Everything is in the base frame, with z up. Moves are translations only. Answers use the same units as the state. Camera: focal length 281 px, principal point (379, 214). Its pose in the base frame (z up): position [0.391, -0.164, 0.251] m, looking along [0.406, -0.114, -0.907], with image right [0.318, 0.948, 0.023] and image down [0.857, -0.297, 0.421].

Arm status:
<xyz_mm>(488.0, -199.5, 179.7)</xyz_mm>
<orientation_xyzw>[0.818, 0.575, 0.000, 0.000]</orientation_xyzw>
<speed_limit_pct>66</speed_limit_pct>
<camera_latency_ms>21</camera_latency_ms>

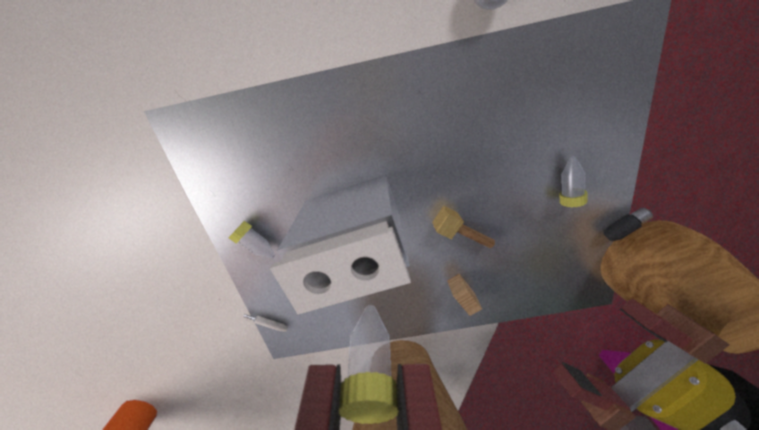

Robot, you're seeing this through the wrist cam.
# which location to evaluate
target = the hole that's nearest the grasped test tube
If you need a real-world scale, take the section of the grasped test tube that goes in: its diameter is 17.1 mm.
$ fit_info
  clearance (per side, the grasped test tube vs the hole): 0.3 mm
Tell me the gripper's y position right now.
-199.5
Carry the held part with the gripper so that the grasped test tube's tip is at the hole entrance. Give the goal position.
(491.5, -204.4, 141.4)
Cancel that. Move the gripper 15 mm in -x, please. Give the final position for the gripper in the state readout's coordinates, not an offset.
(473.0, -199.5, 179.7)
